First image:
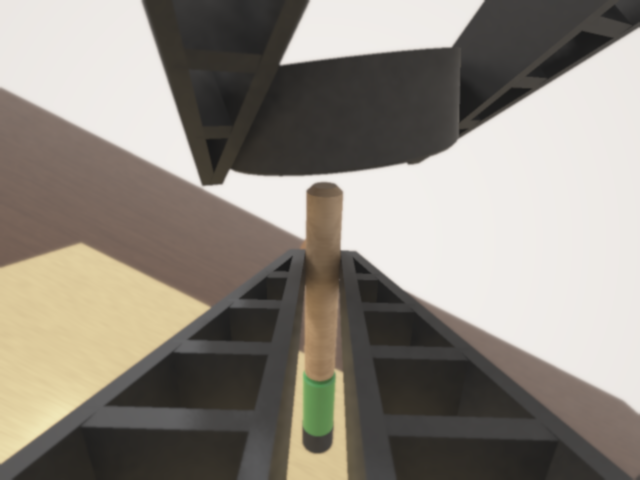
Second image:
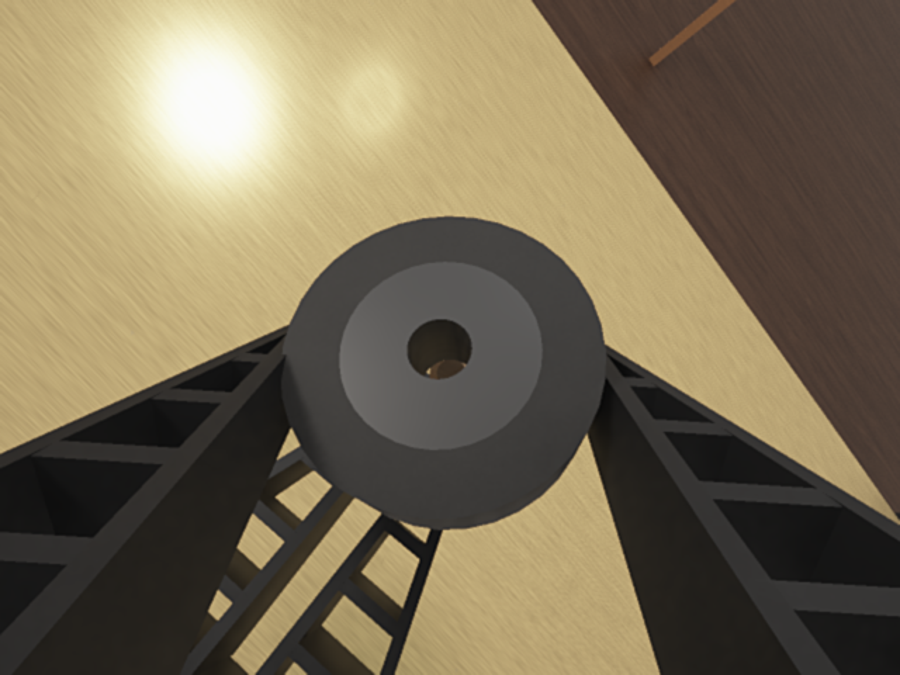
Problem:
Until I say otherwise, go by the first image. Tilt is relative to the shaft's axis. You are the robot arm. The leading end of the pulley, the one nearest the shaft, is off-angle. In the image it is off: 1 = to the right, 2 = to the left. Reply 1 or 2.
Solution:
1
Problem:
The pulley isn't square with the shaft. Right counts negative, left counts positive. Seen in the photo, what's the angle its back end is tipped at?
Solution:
8°
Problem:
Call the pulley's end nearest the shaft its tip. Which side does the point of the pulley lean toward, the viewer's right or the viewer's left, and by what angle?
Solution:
The viewer's right, 8°
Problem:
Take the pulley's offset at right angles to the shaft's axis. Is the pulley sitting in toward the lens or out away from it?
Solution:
in
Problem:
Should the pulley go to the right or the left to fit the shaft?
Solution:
It should go to the left.
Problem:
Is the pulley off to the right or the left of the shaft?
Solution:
It's off to the right.
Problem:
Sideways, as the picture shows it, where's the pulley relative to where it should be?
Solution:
Too far right
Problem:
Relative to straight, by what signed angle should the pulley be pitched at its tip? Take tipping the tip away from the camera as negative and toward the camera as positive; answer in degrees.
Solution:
-2°
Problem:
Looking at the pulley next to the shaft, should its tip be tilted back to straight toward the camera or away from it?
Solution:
Its tip should be tilted back away from the camera.
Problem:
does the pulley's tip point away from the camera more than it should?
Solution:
no
